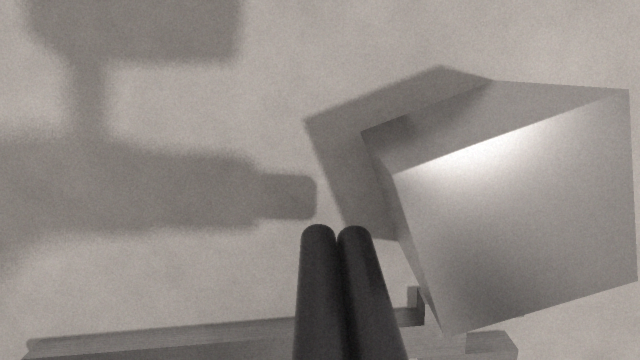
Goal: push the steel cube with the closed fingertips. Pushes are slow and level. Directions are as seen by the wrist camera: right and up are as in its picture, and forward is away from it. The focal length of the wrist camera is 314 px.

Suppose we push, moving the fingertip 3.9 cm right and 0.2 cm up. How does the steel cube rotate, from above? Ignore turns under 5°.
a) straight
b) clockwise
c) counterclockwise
c
